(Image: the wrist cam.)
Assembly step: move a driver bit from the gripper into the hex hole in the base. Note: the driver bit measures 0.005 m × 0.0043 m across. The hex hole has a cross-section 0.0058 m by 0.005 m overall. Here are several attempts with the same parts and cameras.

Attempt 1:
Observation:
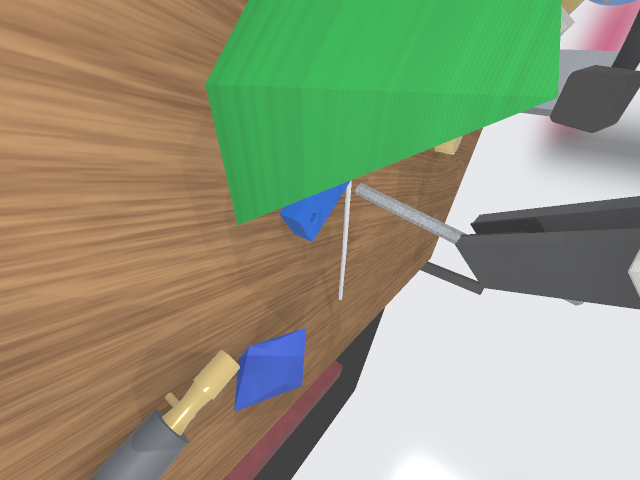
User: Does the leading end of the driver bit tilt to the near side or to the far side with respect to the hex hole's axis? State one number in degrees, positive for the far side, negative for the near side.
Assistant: -3
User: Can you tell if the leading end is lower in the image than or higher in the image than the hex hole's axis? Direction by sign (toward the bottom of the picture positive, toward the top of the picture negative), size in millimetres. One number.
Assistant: -18.9
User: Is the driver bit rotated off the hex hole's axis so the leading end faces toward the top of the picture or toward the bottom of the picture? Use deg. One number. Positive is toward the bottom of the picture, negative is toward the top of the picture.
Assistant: -8
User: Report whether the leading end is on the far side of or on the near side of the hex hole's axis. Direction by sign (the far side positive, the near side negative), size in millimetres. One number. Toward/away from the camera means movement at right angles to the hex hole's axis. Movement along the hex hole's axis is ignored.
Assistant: -10.5
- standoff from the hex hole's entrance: 20.8 mm

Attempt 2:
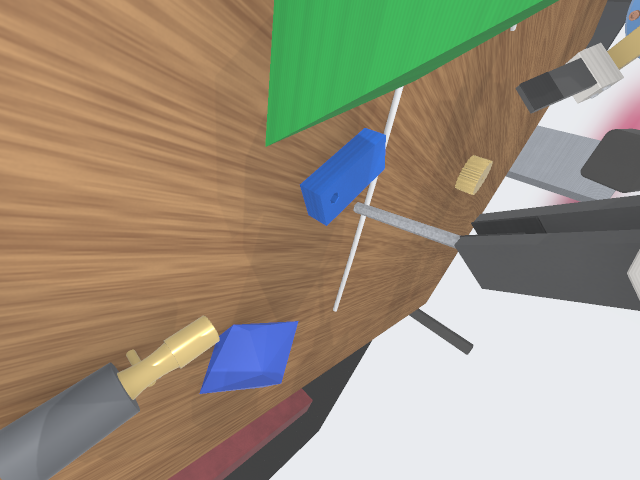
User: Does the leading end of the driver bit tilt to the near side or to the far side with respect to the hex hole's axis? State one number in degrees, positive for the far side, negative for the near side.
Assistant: 2
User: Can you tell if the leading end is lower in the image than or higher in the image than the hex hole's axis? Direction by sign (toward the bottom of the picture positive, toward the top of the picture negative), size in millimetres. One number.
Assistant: -0.9
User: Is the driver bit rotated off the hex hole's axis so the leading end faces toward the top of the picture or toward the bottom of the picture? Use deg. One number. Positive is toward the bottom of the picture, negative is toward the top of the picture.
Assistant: 7
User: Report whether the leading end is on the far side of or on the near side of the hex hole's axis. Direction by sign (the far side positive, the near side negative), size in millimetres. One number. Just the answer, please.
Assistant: 2.5
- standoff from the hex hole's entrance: 10.2 mm

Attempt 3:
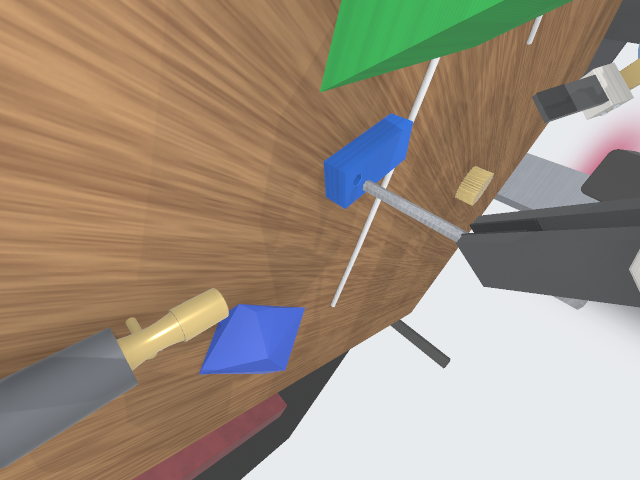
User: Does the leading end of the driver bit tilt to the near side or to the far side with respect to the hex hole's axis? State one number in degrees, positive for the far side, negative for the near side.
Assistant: 0
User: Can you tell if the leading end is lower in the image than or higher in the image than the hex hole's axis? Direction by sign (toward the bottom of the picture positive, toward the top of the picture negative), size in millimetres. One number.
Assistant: 0.2
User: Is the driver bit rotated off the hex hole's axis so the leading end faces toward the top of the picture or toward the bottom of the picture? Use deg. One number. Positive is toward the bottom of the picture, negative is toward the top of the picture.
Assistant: 0
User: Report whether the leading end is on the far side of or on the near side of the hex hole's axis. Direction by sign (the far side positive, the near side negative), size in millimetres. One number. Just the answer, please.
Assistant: -0.1
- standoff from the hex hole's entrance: 4.4 mm

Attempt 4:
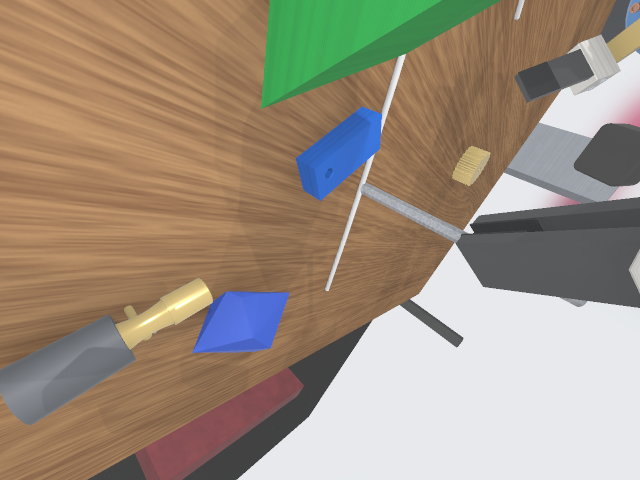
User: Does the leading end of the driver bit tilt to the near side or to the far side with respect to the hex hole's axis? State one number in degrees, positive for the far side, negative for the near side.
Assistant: -1
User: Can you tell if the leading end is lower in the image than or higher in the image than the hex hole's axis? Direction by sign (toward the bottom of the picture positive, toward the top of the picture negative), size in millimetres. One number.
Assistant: -1.8
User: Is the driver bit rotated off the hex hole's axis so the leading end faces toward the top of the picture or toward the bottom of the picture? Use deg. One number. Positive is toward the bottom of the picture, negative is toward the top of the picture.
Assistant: 2
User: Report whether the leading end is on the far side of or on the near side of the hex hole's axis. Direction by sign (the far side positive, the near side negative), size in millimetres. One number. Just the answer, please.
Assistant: -1.7
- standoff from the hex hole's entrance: 19.7 mm

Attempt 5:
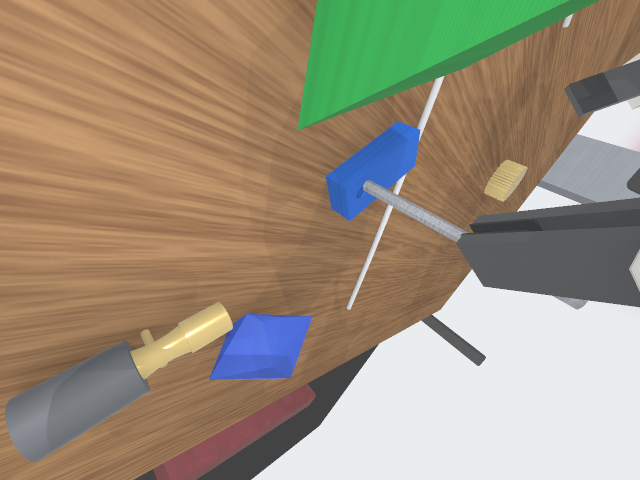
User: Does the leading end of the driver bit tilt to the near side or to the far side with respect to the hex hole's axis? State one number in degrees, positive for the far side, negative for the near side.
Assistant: -4
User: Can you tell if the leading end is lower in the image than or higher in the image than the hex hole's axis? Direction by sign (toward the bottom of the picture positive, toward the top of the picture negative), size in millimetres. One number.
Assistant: -3.9
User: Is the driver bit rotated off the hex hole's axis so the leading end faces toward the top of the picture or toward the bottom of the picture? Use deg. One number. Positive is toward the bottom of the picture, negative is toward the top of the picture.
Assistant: 1
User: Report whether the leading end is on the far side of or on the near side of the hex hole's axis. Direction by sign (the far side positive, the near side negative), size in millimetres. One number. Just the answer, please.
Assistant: -1.0
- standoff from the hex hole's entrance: 0.3 mm

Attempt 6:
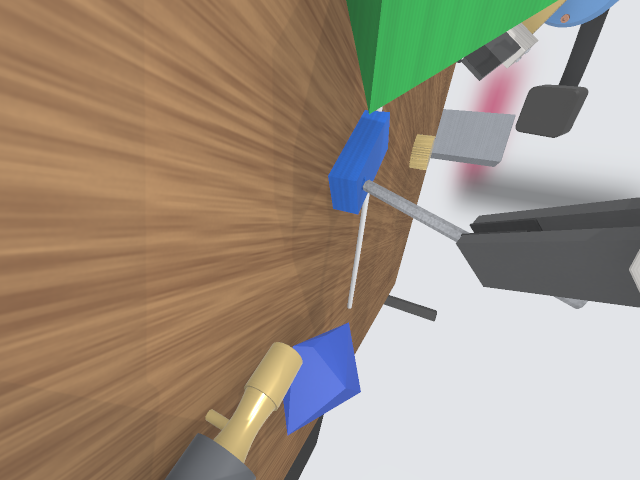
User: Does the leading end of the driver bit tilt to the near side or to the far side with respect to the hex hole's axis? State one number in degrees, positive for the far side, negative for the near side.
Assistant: 13
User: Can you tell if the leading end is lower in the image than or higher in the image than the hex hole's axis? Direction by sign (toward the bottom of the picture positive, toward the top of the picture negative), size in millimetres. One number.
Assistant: 0.5
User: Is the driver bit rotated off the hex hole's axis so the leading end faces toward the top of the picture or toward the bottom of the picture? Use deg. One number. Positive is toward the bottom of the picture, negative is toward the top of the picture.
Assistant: -16
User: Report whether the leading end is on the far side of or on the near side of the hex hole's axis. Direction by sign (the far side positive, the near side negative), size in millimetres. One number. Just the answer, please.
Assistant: -1.2
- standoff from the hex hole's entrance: 1.3 mm

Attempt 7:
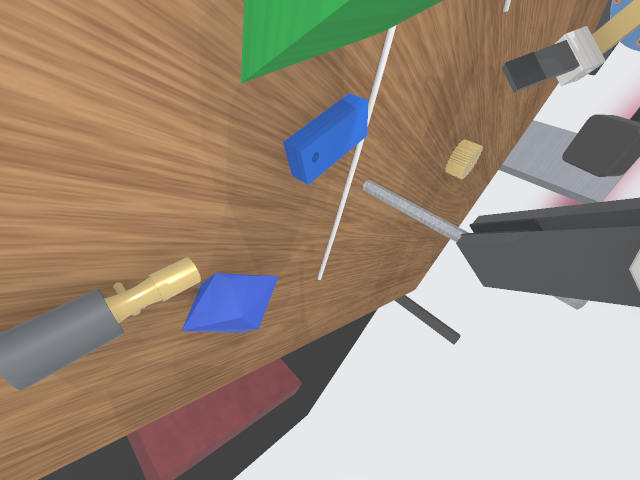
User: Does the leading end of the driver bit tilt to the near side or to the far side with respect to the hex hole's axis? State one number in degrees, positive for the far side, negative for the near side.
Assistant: 0
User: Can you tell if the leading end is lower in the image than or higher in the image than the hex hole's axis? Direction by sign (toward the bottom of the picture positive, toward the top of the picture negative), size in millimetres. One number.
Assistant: 0.0
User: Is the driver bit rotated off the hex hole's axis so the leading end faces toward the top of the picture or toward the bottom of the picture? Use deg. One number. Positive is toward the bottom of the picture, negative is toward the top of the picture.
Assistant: 0
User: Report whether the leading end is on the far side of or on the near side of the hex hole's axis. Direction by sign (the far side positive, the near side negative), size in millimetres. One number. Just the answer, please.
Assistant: 0.0
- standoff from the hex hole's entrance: 29.9 mm

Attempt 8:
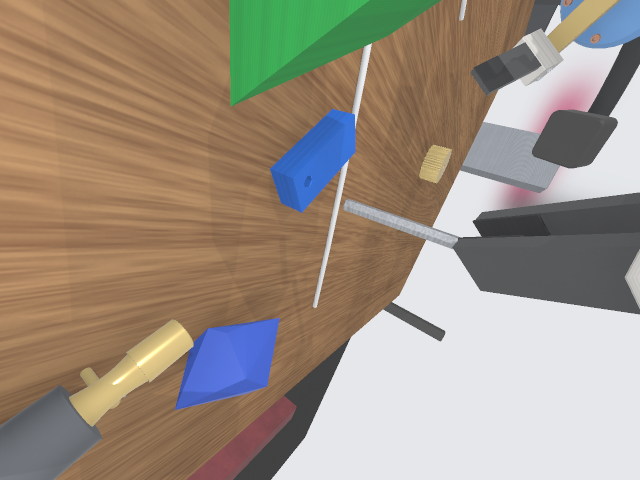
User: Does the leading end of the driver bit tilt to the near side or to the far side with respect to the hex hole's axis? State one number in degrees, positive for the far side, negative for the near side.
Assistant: -7
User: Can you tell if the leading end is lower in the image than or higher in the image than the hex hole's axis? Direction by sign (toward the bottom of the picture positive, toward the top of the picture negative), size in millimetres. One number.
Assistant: 2.7
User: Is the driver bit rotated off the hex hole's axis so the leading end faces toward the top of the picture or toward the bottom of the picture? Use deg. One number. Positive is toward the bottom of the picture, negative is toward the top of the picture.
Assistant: 3
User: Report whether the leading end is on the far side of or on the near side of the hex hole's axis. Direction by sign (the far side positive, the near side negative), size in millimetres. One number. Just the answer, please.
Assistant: 0.2
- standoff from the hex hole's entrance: 19.5 mm
